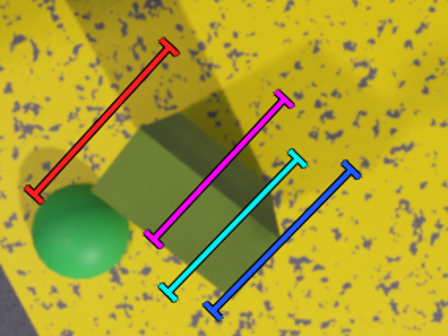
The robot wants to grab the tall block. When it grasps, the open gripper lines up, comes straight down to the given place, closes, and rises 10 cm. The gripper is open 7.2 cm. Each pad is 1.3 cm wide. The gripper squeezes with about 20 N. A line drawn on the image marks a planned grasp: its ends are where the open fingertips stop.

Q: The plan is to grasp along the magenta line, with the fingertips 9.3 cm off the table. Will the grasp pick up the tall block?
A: Yes
